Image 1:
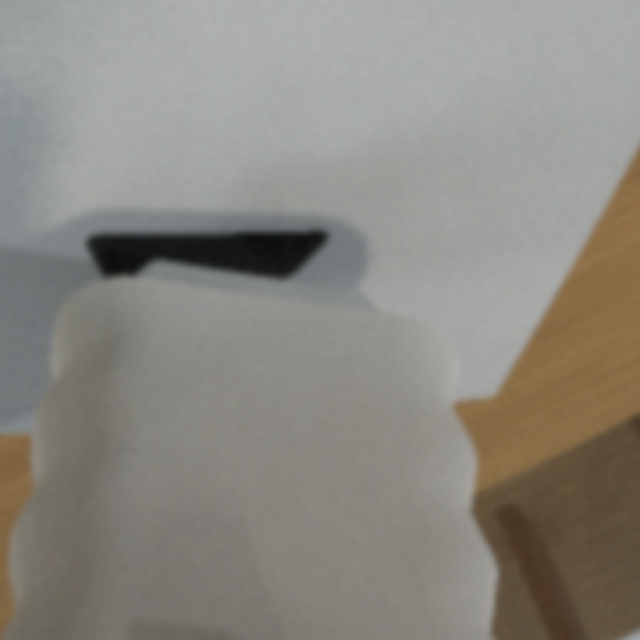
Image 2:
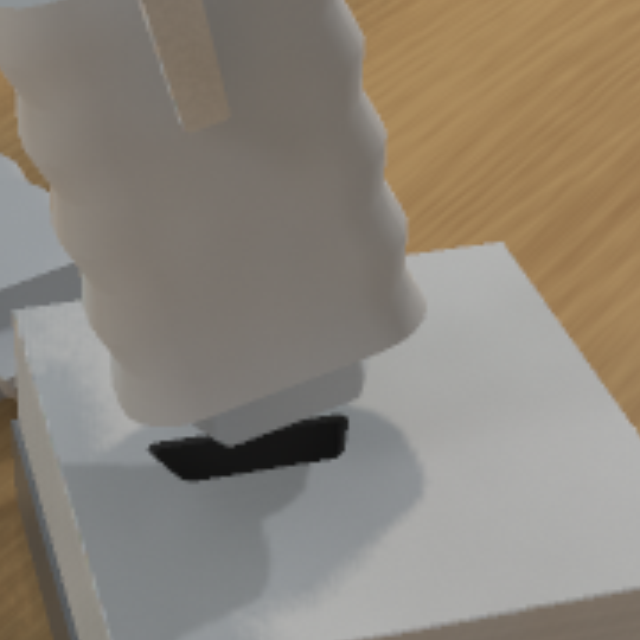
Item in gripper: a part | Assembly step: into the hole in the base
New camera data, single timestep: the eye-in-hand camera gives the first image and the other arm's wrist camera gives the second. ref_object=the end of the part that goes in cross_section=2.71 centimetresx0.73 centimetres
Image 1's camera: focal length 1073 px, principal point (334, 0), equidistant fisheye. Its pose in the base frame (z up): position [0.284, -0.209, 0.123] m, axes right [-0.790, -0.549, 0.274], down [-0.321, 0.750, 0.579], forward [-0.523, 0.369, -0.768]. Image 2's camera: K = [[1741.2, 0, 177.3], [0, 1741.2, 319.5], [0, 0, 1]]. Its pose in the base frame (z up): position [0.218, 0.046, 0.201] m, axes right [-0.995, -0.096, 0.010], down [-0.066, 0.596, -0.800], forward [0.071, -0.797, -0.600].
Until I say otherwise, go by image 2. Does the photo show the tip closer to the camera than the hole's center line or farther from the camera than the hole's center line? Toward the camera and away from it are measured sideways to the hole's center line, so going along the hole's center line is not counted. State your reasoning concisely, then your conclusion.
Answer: Image 2: tip at (288, 409), hole at (255, 448)
Image 1: tip at (254, 298), hole at (206, 258)
Let g be the gap along the axis, d the offset away from image 2's camera, and s the offset to the right in image 2
s ≈ 4.1 mm
In image 2 it looks 5.6 mm out along the axis: 0.75 g + 0.66 d - 0.01 s = 5.6
In image 1 it looks 5.7 mm out along the axis: 0.77 g - 0.5 d + 0.39 s = 5.7
Solving: g = 6.3 mm, d = 1.4 mm
Answer: farther
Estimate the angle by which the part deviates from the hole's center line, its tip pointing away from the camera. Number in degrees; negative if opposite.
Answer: -1
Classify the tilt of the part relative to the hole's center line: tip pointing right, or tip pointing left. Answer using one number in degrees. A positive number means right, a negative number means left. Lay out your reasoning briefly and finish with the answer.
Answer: Tip at (288, 409)
30 mm back along its center line: (232, 227)
If it were straight, that would be at (299, 224)
The difference has a component of 66.7 px left
At about 7.98 px/mm, that's 66.7 / 7.98 = 8.4 mm
Its tail end leans asin(8.4 / 30) = 16° that way, so its tip points right
Answer: 16
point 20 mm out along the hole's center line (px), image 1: (245, 401)
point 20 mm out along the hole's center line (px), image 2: (261, 332)
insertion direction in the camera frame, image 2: [-0.01, 0.80, 0.60]
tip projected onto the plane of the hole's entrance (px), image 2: (285, 443)
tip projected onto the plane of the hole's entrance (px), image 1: (242, 257)
